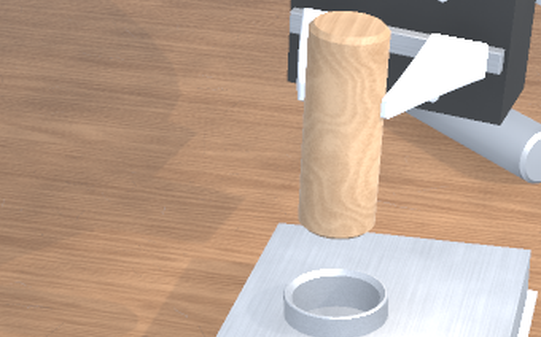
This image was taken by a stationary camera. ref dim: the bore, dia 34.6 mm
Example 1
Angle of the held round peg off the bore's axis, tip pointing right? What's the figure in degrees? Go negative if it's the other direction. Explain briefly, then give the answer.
Tip at [336, 223]
50 mm back along its center line: [344, 104]
If it were straight, that would be at [336, 103]
The difference has a component of 7.9 px right
At about 2.7 px/mm, that's 7.9 / 2.7 = 2.9 mm
Its tail end leans asin(2.9 / 50) = 3° that way, so its tip points left
Answer: -3

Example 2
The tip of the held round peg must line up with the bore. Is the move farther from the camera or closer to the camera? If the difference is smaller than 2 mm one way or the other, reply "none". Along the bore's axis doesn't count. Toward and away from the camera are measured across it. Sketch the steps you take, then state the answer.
Tip at [336, 223], bore at [336, 292]
Gap along the axis ≈ 25.0 mm
Pushed straight in, it lands at [336, 279]
Its miss has a component of 12.3 px farther from the camera
Scale that way ≈ 1.23 px/mm
Offset = 12.3 / 1.23 = 10.0 mm
Answer: Closer
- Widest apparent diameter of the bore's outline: 88 px
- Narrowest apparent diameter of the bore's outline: 43 px
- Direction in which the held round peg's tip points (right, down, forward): [-0.10, 0.83, 0.55]
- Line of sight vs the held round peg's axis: 62°
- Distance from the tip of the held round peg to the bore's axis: 10.0 mm
